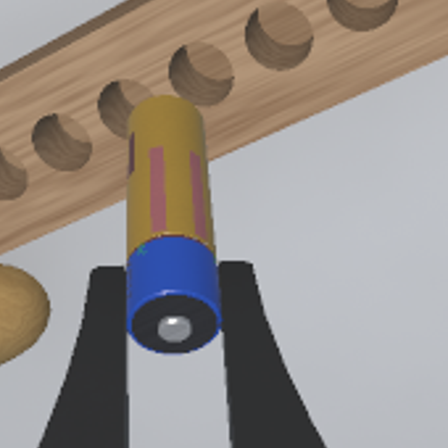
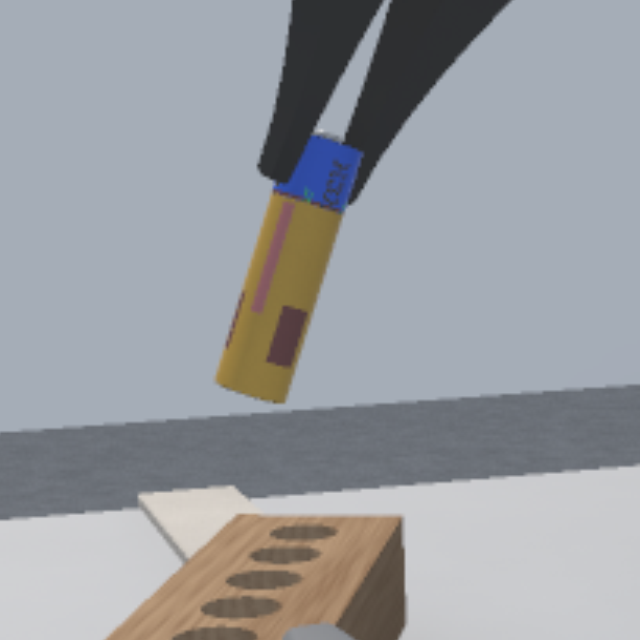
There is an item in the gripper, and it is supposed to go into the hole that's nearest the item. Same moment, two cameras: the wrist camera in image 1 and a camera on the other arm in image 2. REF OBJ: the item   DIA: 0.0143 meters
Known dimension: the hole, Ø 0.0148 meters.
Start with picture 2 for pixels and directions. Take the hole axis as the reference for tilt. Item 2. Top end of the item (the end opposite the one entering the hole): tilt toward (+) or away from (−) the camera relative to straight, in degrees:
-2.5°
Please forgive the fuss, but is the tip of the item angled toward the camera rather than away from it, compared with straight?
Yes
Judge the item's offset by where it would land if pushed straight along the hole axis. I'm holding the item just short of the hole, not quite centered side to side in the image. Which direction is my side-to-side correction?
Rightward.
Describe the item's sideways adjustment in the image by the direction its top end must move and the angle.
Left, 19.5°
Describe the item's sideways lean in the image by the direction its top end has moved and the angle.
Right, 19.5°
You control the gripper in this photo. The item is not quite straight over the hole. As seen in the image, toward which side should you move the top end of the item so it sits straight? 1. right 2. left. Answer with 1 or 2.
2
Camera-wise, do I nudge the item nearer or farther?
nearer
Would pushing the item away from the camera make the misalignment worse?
Yes
